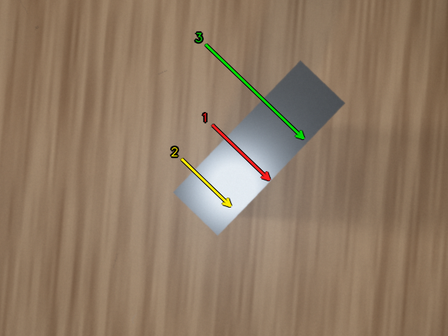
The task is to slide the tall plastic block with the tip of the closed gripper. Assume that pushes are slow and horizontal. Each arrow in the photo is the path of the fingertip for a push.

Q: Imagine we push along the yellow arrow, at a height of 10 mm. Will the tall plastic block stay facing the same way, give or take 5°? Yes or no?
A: No
